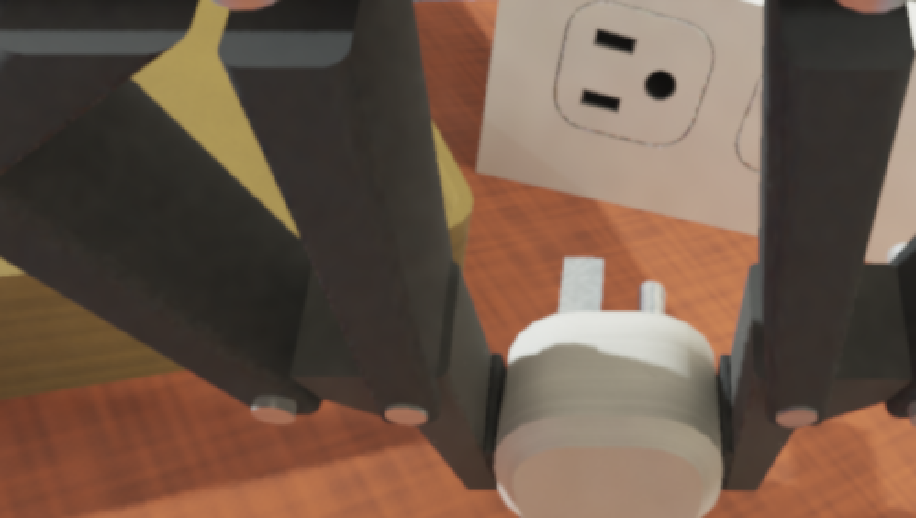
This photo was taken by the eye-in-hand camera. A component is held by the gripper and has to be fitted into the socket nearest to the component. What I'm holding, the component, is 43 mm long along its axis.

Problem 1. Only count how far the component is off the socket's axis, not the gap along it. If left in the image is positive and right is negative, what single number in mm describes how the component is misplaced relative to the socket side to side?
+1.7 mm
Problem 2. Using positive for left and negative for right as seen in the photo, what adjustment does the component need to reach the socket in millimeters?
-1.7 mm
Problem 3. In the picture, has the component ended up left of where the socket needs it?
Yes
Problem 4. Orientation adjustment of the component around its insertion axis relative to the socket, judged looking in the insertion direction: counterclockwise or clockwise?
clockwise
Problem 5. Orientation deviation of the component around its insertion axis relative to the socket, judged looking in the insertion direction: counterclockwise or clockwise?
counterclockwise
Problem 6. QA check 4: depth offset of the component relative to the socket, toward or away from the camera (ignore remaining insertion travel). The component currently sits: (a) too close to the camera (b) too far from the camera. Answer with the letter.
b
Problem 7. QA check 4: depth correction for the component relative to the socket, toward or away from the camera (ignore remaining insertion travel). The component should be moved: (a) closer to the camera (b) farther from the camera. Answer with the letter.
a
